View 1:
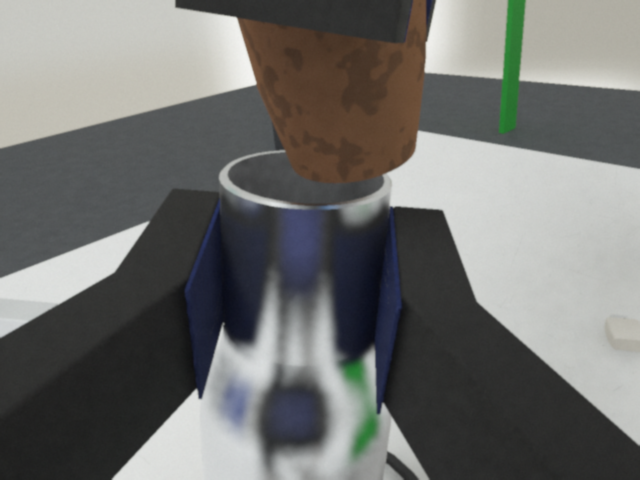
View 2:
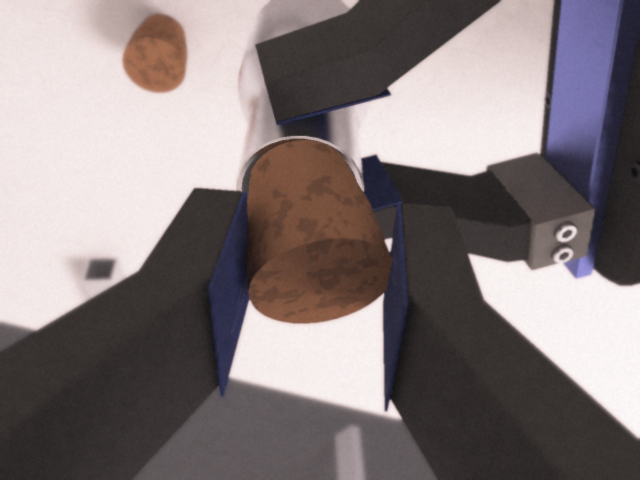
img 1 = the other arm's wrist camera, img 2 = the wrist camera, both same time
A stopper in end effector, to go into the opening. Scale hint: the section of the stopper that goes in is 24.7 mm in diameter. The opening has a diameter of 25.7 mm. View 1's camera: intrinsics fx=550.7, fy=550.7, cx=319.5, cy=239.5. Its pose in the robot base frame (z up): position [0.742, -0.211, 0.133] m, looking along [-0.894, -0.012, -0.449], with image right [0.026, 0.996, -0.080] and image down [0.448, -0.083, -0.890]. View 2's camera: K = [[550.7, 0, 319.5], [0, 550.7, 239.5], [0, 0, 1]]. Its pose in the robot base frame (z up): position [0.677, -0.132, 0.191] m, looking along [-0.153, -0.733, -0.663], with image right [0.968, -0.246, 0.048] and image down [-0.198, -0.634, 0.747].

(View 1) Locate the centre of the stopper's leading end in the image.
(352, 152)
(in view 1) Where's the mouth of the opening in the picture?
(306, 174)
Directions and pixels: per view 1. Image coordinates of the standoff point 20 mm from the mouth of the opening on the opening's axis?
(311, 46)
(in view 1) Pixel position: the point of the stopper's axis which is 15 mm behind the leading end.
(338, 57)
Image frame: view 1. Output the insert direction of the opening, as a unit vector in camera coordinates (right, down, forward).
[-0.05, 0.90, 0.43]
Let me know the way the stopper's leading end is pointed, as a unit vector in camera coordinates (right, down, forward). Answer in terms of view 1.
[0.17, 0.82, 0.55]
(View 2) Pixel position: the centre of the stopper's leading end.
(298, 177)
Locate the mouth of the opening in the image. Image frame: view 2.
(299, 192)
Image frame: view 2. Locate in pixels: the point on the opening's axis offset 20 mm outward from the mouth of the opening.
(297, 254)
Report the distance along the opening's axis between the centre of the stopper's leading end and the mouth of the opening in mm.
5 mm
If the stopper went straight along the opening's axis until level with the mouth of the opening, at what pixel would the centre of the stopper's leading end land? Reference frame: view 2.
(298, 164)
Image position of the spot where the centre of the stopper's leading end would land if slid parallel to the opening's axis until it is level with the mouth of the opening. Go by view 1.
(350, 179)
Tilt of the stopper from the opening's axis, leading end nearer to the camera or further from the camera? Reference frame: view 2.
nearer
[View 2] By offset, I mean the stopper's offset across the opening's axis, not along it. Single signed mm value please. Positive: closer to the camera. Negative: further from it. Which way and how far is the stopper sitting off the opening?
7
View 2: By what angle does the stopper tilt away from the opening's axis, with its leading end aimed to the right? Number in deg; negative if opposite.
-11.4
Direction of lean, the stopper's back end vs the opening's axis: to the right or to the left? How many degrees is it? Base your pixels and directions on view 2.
right, 11.4°
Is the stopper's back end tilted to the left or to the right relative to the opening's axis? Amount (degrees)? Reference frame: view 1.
left, 12.4°
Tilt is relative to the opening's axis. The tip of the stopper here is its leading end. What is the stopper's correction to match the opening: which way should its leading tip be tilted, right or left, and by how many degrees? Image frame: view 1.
Left, 12.4 degrees
